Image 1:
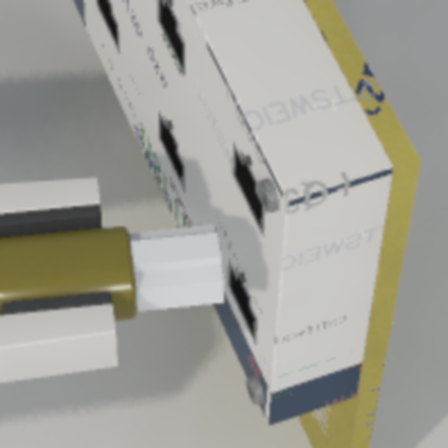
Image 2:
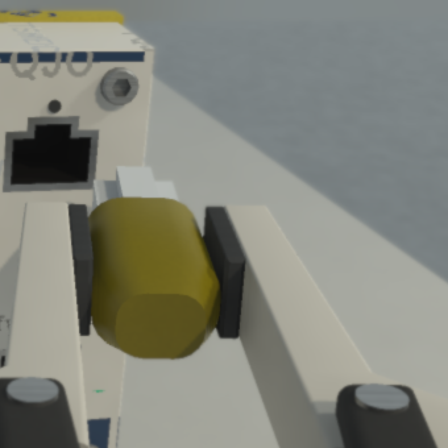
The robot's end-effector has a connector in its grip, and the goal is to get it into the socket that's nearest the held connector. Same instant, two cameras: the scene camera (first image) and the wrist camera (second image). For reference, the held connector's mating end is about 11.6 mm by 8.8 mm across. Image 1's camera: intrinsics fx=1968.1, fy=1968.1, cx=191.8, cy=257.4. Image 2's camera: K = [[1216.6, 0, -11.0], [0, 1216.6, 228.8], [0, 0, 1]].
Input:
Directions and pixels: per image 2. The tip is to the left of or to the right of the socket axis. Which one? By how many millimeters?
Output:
10.0 mm right
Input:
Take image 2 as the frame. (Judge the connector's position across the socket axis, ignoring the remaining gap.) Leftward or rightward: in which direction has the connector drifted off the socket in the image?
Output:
Rightward
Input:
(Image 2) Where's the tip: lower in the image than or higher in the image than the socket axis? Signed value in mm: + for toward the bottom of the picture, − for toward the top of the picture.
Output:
3.9
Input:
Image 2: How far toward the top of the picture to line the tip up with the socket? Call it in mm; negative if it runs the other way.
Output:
3.9
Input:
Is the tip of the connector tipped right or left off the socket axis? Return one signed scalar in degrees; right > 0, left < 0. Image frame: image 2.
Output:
14
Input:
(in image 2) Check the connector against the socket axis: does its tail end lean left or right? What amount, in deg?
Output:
14 degrees left
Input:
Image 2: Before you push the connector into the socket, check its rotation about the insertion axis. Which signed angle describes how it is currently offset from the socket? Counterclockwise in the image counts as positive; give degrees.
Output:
+2°
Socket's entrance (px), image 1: (248, 189)
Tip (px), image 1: (220, 263)
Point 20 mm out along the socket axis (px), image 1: (139, 224)
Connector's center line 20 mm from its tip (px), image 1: (102, 275)
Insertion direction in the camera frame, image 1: [0.93, -0.30, 0.20]
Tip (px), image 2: (131, 201)
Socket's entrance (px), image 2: (50, 160)
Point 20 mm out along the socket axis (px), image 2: (88, 206)
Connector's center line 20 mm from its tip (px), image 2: (143, 253)
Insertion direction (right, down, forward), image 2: [-0.22, -0.37, 0.90]
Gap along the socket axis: 9.2 mm
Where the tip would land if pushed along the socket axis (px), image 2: (112, 180)
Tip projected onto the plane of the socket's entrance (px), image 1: (270, 247)
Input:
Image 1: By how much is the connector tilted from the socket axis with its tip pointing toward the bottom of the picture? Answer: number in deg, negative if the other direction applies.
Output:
12
